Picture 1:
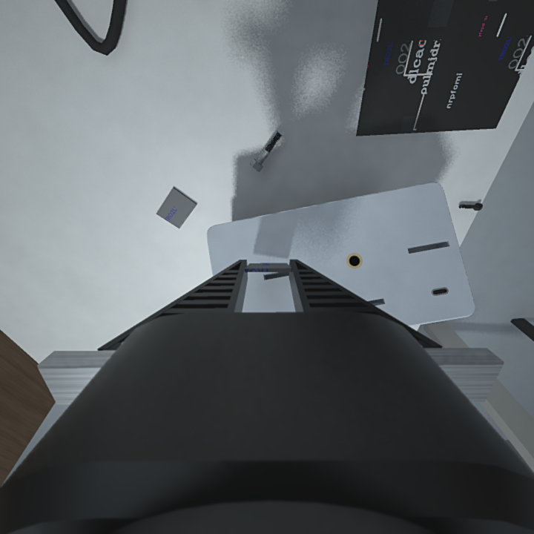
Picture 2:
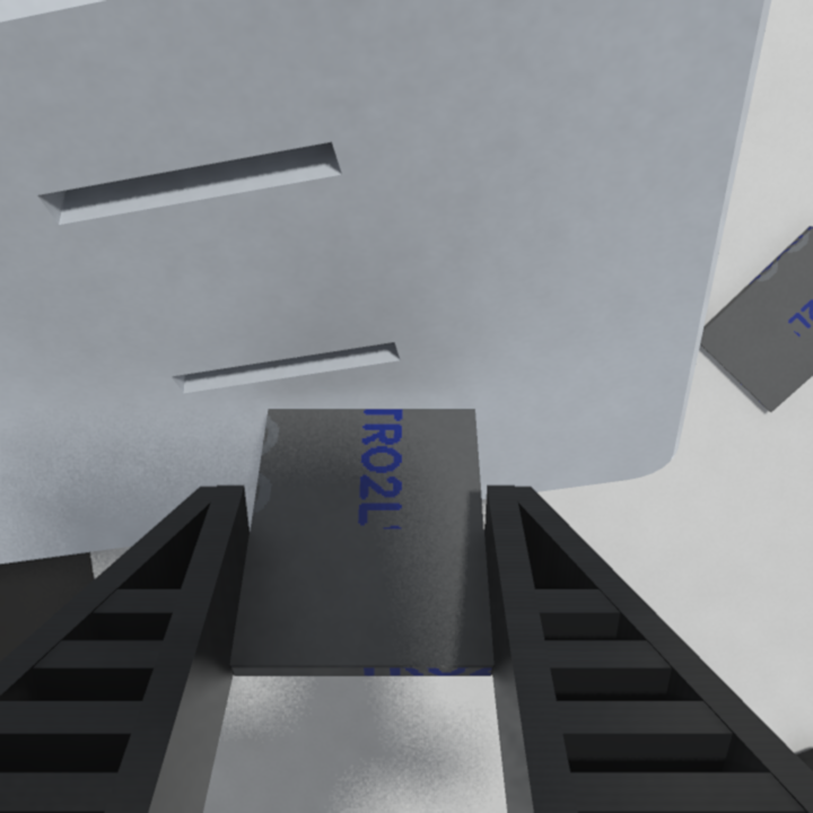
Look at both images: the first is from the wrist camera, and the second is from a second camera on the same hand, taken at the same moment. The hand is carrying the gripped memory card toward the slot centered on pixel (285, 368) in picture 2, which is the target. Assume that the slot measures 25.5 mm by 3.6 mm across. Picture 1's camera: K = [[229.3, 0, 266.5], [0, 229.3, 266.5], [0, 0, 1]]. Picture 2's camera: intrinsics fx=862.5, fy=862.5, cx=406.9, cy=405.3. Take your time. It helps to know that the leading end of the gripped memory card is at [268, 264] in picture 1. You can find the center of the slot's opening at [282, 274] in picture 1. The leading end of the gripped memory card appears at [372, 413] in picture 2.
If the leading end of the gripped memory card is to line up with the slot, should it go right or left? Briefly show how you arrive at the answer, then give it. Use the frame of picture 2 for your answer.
Leading end at [372, 413], slot at [285, 368]
Gap along the axis ≈ 2.9 mm
Pushed straight in, it lands at [370, 393]
Its miss has a component of 84.3 px right
Scale that way ≈ 8.7 px/mm
Offset = 84.3 / 8.7 = 9.7 mm
Final answer: Left

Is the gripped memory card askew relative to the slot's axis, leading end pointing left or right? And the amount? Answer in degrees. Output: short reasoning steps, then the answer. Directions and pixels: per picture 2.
Leading end at [372, 413]
30 mm back along its center line: [363, 651]
If it were straight, that would be at [385, 673]
The difference has a component of 24.2 px left
At about 10.44 px/mm, that's 24.2 / 10.44 = 2.3 mm
Its tail end leans asin(2.3 / 30) = 4° that way, so its leading end points right
Final answer: 4° right

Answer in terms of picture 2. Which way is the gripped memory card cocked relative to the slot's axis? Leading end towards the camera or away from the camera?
Away

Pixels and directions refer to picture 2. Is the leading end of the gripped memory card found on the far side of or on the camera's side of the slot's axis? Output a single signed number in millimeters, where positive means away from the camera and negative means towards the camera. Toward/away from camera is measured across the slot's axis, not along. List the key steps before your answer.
Leading end at [372, 413], slot at [285, 368]
Gap along the axis ≈ 2.9 mm
Pushed straight in, it lands at [370, 393]
Its miss has a component of 26.3 px away from the camera
Scale that way ≈ 4.8 px/mm
Offset = 26.3 / 4.8 = 5.5 mm
Final answer: 5.5

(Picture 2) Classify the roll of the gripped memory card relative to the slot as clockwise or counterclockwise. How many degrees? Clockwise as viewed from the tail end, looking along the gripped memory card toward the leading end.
10° clockwise
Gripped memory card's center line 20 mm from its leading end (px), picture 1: [268, 267]
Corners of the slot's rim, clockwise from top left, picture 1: [263, 274], [301, 267], [302, 273], [264, 280]
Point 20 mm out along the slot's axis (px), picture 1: [282, 271]
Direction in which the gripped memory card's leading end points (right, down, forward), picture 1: [0.00, -0.10, 1.00]
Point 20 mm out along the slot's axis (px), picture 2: [284, 533]
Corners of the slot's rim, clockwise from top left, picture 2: [171, 376], [394, 341], [400, 360], [183, 393]
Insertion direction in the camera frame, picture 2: [-0.07, -0.85, 0.53]
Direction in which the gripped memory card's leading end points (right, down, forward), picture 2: [0.00, -0.73, 0.68]
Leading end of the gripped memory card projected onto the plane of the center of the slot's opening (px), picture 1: [268, 265]
